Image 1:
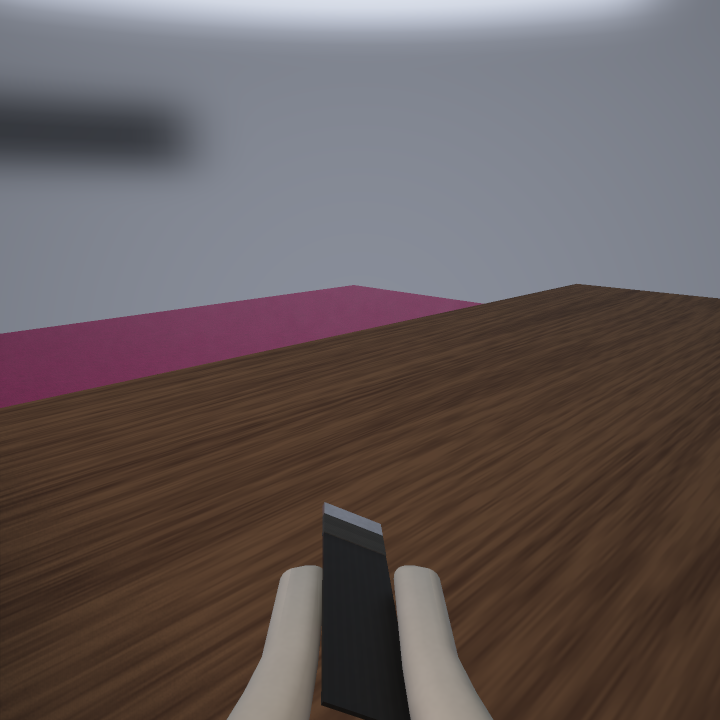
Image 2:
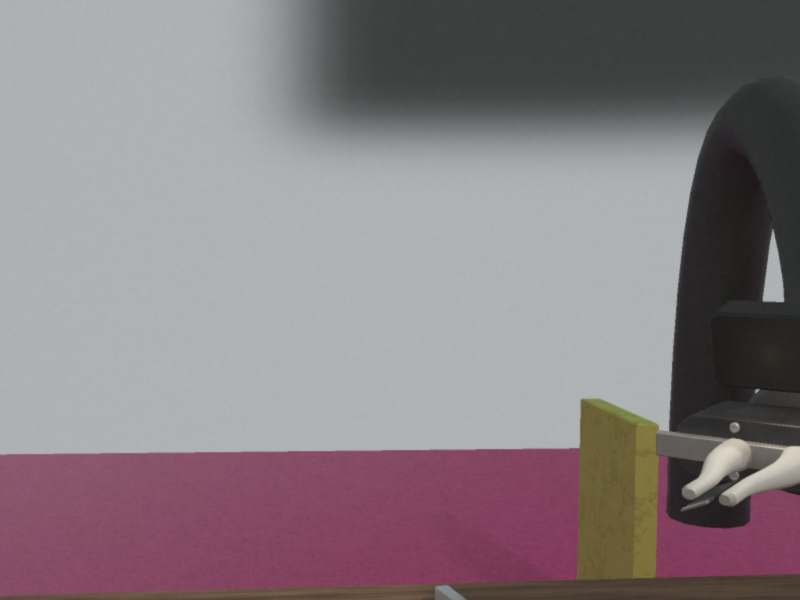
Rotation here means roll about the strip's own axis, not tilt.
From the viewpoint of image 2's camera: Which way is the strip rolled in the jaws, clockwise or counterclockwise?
counterclockwise
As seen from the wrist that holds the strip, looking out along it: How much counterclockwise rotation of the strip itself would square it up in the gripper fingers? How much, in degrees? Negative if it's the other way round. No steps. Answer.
25
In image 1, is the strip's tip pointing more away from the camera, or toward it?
away
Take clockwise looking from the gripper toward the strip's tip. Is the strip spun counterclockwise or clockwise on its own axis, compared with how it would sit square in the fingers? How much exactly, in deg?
clockwise, 25 deg
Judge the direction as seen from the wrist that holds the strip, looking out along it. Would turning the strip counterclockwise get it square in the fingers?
yes
